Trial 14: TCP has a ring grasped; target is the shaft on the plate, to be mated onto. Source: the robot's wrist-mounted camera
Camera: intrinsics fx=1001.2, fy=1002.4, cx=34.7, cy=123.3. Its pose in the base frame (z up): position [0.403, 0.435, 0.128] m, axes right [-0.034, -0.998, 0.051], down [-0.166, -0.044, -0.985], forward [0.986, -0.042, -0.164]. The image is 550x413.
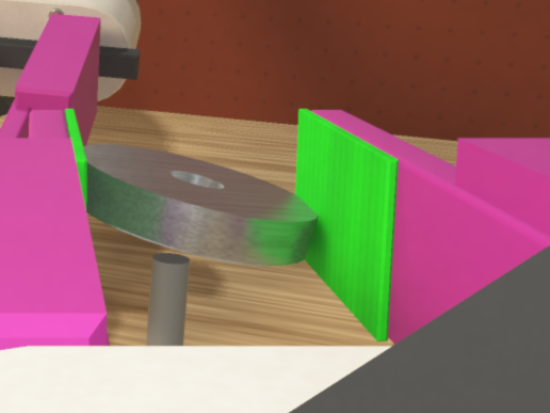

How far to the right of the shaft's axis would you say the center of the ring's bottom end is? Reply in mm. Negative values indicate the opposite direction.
1.9
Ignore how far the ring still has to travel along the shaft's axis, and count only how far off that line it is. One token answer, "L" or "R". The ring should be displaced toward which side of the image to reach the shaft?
L
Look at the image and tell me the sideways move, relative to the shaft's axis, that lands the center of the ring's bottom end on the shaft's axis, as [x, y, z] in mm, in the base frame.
[1.1, 1.7, 0.0]
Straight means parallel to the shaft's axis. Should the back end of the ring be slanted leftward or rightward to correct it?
It should be slanted leftward.
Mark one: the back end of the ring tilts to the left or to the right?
right
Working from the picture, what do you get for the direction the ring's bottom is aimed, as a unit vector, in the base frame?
[0.02, 0.18, -0.98]
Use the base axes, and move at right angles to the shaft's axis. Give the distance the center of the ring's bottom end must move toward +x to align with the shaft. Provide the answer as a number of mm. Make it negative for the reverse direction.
1.1
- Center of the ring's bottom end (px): (185,221)
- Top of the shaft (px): (171,258)
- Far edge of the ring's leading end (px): (186,196)
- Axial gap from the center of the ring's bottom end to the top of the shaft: 6.5 mm
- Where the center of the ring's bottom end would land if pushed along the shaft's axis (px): (182,260)
